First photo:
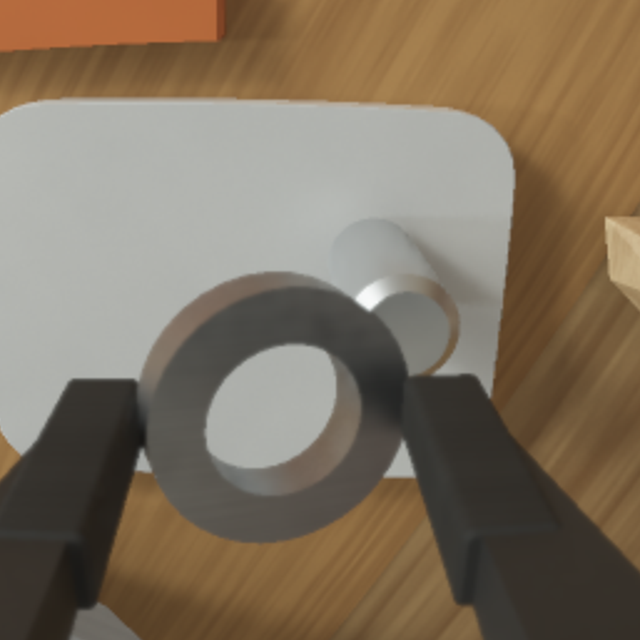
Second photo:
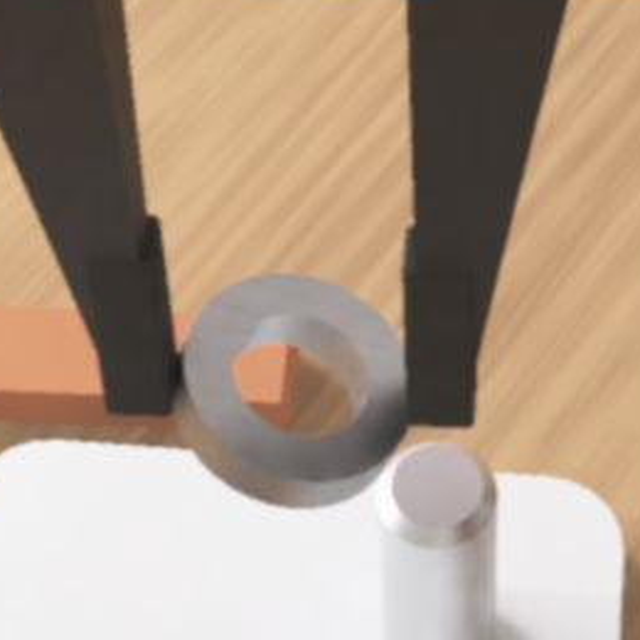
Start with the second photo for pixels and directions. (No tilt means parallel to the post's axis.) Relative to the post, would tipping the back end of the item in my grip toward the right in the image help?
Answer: No

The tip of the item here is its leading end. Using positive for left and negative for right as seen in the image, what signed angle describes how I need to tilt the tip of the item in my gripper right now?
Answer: -18.9°

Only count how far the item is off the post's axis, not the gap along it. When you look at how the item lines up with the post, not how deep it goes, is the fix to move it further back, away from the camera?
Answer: No

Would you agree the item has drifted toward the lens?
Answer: No

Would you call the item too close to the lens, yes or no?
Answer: No

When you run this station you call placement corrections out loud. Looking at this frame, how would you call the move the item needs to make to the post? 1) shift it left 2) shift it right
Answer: 2
